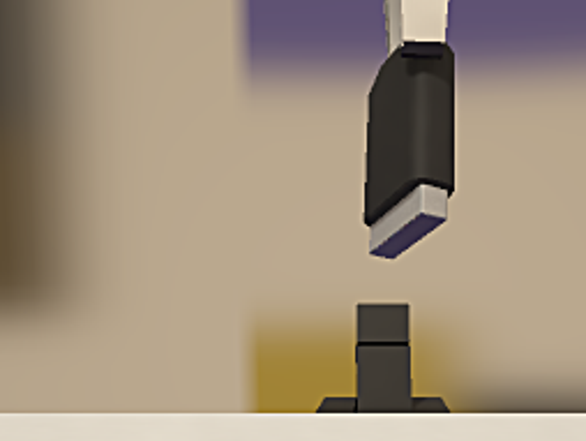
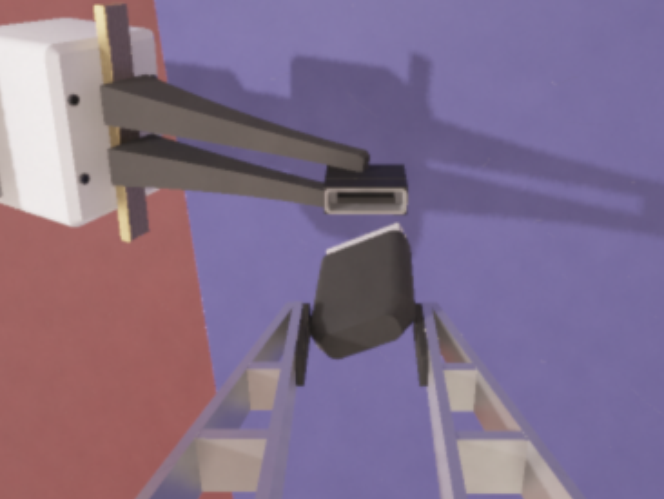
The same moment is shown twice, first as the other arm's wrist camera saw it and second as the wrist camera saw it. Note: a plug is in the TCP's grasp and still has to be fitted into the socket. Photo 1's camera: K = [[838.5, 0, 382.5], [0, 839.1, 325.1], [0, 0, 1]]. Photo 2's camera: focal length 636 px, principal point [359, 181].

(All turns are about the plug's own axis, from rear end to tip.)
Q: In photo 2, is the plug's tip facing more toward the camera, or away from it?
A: Away
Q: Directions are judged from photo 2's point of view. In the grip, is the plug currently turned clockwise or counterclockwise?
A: Counterclockwise
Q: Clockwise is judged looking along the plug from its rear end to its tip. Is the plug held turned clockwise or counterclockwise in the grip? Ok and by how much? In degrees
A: 24° counterclockwise
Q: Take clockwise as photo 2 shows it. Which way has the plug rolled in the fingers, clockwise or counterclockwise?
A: Counterclockwise
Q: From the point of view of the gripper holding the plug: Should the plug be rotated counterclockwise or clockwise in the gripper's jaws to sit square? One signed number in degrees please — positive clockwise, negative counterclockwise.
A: +24
